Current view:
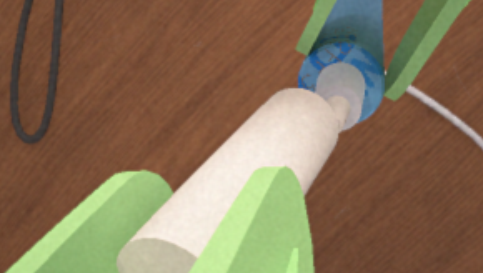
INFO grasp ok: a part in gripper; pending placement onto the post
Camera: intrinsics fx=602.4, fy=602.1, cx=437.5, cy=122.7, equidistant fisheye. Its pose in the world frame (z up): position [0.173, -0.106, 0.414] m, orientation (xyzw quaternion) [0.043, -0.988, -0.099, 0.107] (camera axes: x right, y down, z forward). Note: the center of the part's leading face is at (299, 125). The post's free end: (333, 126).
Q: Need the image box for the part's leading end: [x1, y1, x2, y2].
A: [262, 87, 339, 162]
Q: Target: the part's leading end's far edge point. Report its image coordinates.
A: (292, 160)
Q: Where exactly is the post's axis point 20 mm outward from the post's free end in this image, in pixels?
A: (324, 187)
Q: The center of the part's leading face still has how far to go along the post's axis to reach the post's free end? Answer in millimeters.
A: 1.3 mm
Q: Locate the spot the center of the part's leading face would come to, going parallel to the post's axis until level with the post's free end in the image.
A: (300, 122)
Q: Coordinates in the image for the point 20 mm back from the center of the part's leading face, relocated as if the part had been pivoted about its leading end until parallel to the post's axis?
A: (281, 187)
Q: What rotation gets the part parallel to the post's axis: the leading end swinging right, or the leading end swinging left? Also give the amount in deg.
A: 11° left
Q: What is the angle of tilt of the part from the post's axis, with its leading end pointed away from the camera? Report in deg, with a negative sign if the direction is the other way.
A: -3
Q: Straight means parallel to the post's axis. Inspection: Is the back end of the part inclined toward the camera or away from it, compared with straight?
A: The back end is inclined 3° away from the camera.
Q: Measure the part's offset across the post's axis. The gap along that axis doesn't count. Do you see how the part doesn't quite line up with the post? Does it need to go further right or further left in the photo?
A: It needs to go further right.
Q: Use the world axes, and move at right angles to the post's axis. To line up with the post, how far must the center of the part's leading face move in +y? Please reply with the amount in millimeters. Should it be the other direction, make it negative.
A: 0.2
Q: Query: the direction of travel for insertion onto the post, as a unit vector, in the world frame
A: [-0.09, -0.18, -0.98]
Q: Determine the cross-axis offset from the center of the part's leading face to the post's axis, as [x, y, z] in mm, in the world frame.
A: [-5.2, 0.2, 0.4]
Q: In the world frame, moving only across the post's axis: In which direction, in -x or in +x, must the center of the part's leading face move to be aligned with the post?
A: -x
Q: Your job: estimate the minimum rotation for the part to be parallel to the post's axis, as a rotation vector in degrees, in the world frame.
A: [2, -11, 2]
